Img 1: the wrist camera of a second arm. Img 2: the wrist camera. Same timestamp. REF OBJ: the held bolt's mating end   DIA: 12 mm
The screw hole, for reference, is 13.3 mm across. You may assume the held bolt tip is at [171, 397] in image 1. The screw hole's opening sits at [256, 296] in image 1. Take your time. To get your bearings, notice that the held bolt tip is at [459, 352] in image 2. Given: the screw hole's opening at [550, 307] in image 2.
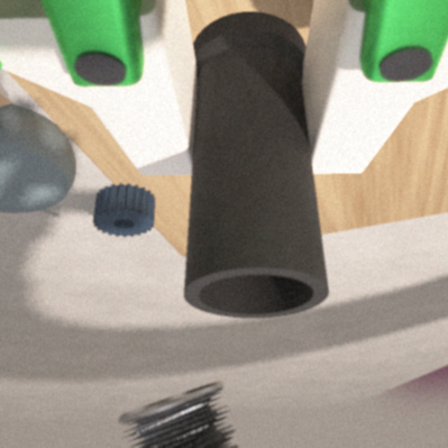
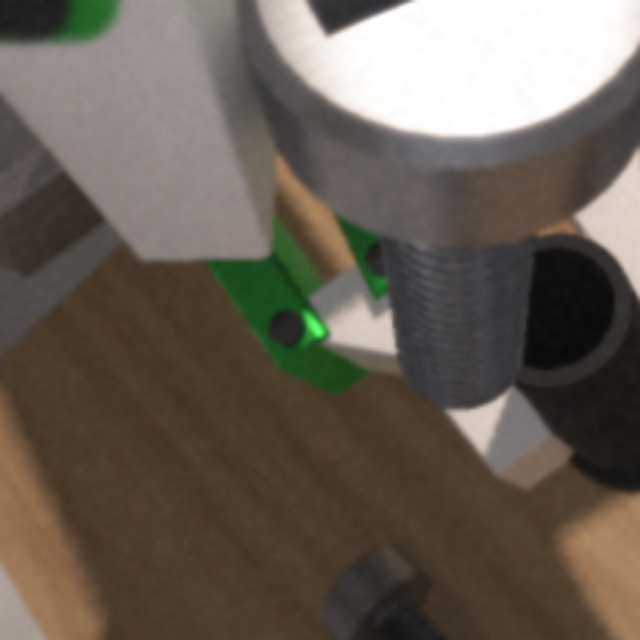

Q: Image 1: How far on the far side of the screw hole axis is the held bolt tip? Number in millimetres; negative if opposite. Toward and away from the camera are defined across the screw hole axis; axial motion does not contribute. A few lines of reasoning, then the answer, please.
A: Image 1: tip at [171, 397], screw hole at [256, 296]
Image 2: tip at [459, 352], screw hole at [550, 307]
Let g be the gap along the axis, d the offset away from image 1's camera, and s the offset to the right in image 1
s ≈ -9.2 mm
In image 1 it looks 10.2 mm out along the axis: 0.95 g + 0.32 d + 0.03 s = 10.2
In image 2 it looks 1.7 mm out along the axis: 0.44 g - 0.89 d - 0.08 s = 1.7
Solving: g = 9.8 mm, d = 3.7 mm
=> 3.7
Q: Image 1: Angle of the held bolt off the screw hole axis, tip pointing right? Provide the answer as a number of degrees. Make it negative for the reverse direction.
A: -17
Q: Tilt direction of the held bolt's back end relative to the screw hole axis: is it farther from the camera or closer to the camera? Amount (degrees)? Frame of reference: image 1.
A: Farther, 9°
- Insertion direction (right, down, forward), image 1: [-0.01, -0.79, 0.61]
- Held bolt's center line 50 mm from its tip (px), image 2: [456, 37]
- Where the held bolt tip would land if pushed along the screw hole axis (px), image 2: [491, 383]
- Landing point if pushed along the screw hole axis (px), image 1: [178, 306]
